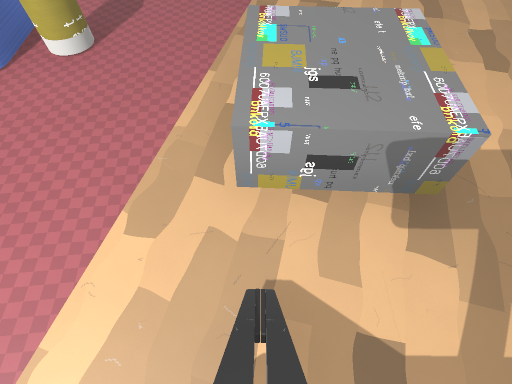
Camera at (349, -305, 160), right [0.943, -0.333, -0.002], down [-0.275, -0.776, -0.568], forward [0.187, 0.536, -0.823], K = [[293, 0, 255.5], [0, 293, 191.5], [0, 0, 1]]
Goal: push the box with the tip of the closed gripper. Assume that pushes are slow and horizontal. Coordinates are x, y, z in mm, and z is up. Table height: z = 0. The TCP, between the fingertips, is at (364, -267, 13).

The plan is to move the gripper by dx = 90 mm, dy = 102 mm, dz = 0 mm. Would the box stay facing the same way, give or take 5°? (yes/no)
yes
